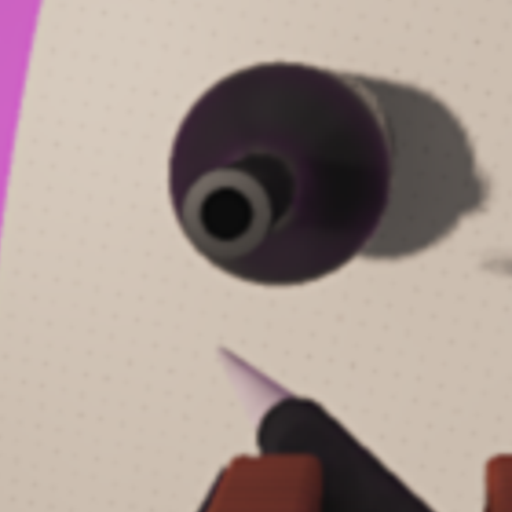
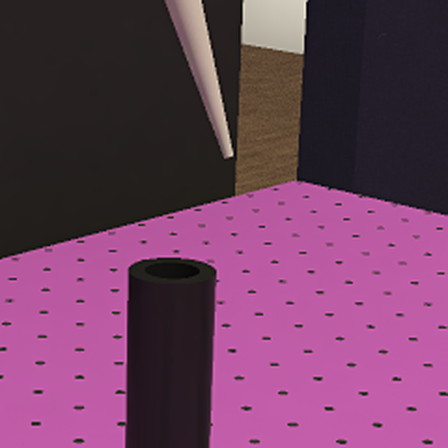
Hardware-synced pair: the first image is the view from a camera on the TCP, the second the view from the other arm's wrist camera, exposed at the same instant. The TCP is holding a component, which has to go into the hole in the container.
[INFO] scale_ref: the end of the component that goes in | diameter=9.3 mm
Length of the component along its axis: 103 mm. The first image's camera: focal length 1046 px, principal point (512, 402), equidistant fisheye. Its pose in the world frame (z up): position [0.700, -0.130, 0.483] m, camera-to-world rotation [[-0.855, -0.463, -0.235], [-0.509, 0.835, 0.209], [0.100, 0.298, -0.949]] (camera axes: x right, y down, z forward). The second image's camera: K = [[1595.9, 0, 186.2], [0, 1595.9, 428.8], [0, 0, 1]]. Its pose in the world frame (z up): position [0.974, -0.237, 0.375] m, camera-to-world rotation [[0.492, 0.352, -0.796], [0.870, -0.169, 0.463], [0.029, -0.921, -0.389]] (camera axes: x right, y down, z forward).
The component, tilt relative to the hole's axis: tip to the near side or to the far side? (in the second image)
Near side
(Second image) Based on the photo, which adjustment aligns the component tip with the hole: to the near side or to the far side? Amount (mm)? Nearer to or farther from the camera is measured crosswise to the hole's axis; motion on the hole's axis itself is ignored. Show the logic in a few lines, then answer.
Tip at (228, 156), hole at (172, 270)
Gap along the axis ≈ 17.8 mm
Pushed straight in, it lands at (225, 243)
Its miss has a component of 29.1 px to the far side
Scale that way ≈ 1.46 px/mm
Offset = 29.1 / 1.46 = 19.9 mm
=> Near side, 19.9 mm
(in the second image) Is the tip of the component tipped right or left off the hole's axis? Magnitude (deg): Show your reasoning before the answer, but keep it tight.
Tip at (228, 156)
30 mm back along its center line: (185, 8)
If it were straight, that would be at (235, 2)
The difference has a component of 49.1 px left
At about 5.15 px/mm, that's 49.1 / 5.15 = 9.5 mm
Its tail end leans asin(9.5 / 30) = 18° that way, so its tip points right
=> Right, 18°
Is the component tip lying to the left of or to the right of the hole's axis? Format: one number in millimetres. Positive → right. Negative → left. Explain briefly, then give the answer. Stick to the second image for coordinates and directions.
Tip at (228, 156), hole at (172, 270)
Gap along the axis ≈ 17.8 mm
Pushed straight in, it lands at (225, 243)
Its miss has a component of 52.3 px right
Scale that way ≈ 5.05 px/mm
Offset = 52.3 / 5.05 = 10.4 mm
=> 10.4
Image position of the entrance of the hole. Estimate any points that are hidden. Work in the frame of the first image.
(226, 214)
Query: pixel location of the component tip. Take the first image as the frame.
(220, 350)
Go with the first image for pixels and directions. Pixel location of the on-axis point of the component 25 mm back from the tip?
(253, 388)
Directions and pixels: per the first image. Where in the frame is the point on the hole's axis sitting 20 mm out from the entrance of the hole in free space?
(207, 228)
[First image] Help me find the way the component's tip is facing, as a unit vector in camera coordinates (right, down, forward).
[-0.46, -0.28, 0.84]
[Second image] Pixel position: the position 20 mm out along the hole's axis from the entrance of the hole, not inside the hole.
(174, 168)
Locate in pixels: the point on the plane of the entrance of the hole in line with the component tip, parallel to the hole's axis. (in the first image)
(235, 327)
